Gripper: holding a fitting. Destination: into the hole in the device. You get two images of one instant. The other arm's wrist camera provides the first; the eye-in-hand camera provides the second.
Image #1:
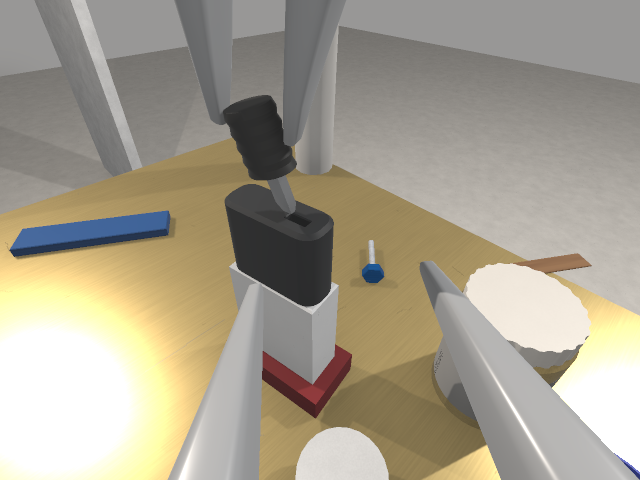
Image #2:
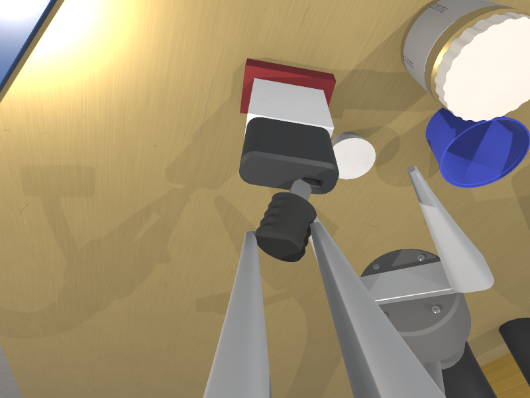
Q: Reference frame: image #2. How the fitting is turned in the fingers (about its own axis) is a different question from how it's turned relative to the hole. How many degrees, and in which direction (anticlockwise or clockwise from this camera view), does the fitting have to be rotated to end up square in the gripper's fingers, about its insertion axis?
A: 28°, anticlockwise
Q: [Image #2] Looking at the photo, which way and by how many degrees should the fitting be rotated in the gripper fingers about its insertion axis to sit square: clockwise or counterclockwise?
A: counterclockwise, 28°
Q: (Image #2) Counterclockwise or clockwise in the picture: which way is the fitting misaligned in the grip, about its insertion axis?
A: clockwise
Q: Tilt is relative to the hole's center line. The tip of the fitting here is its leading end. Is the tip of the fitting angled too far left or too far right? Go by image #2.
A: Too far right
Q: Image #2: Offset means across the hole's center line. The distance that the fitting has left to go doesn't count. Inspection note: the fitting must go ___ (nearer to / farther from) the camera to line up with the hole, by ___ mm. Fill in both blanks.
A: Farther from, 1.9 mm
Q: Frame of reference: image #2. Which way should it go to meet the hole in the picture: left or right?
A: Right
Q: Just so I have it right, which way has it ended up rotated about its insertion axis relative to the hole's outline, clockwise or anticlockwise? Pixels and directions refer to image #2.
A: Clockwise
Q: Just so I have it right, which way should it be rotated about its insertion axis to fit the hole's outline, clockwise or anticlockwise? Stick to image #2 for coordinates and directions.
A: Anticlockwise
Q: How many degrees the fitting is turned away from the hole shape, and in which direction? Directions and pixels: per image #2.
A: 14° clockwise
